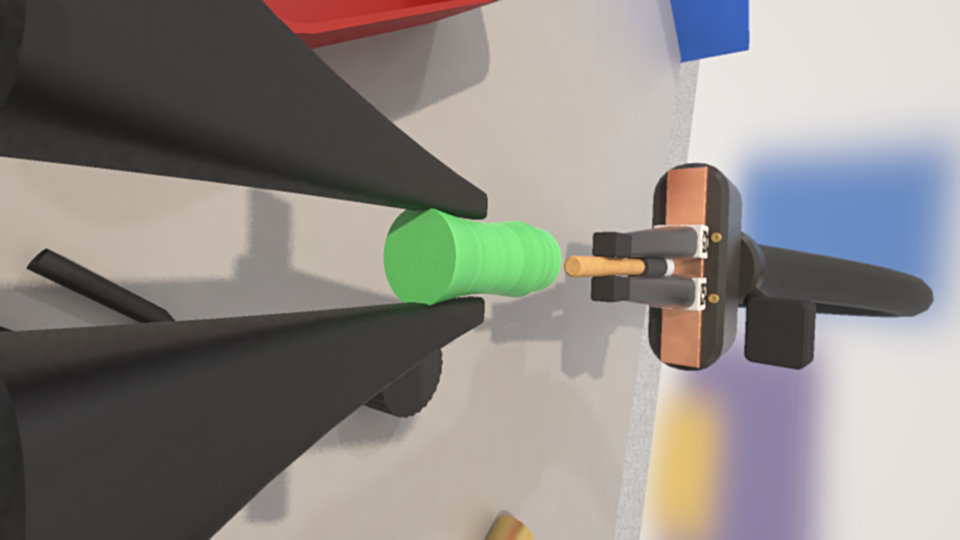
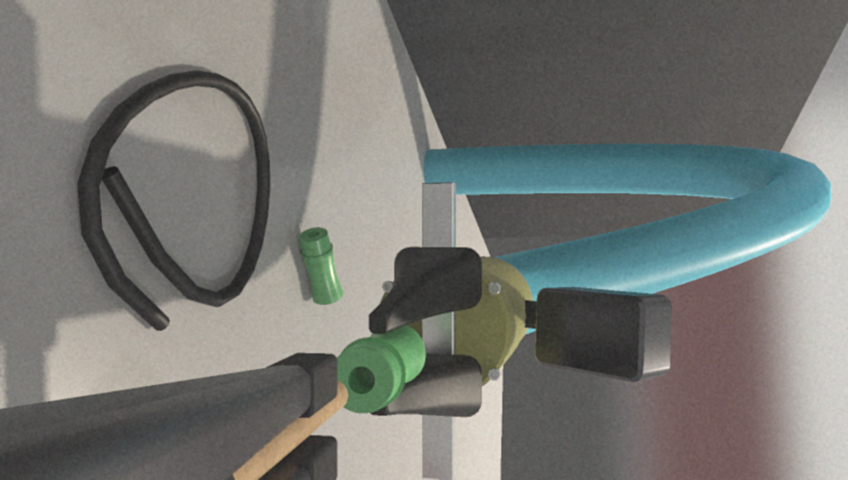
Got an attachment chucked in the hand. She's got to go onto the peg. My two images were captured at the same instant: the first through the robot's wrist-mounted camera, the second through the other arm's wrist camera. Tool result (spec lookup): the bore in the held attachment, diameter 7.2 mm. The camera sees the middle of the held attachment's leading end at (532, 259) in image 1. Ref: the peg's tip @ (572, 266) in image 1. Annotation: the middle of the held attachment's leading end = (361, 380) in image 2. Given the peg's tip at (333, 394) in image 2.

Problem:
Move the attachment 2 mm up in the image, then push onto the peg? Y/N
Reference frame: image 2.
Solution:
Yes. It's already straight, so go ahead.
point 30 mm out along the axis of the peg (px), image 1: (523, 266)
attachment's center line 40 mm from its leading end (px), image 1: (432, 256)
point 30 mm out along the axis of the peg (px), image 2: (365, 370)
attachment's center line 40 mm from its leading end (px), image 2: (392, 355)
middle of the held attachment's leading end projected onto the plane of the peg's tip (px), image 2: (333, 402)
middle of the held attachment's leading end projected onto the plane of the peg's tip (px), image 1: (573, 260)
